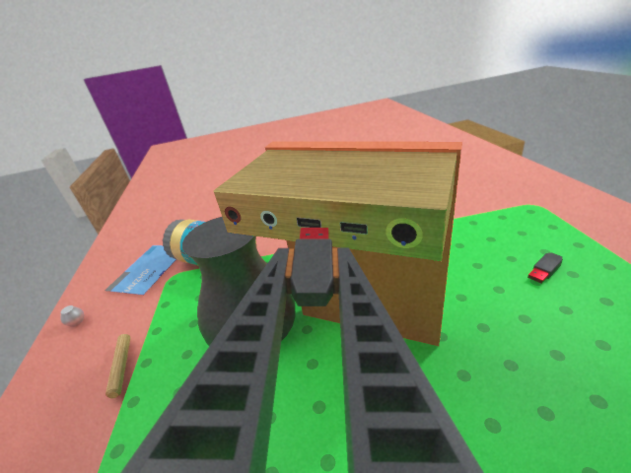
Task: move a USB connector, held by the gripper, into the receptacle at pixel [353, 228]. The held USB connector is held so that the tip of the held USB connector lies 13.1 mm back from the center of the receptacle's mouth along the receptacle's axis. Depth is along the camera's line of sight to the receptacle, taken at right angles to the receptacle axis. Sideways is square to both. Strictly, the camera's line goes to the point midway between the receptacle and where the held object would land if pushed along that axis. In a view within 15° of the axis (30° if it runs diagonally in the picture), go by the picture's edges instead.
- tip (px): [314, 231]
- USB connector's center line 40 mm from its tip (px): [311, 295]
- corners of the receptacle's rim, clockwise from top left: [340, 222], [366, 224], [367, 234], [341, 231]
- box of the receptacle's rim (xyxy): [340, 222, 367, 234]
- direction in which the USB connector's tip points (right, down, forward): [0.02, -0.54, 0.84]
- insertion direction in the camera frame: [0.38, -0.56, 0.73]
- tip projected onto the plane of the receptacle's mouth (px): [325, 216]
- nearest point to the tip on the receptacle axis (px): [344, 244]

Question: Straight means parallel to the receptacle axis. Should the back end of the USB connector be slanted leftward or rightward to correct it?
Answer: It should be slanted leftward.

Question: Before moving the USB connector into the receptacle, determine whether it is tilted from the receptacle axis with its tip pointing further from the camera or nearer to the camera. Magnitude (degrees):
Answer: further, 14°

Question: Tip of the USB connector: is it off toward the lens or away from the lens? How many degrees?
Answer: Away from the lens, 14°

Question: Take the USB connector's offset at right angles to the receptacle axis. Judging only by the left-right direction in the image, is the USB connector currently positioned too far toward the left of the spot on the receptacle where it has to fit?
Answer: Yes

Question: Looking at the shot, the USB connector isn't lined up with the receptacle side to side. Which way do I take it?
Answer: Right

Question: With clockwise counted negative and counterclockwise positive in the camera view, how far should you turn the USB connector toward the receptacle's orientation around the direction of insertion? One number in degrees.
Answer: +7°

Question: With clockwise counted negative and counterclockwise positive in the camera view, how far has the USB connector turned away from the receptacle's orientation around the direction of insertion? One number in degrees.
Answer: -7°
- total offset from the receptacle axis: 14.0 mm
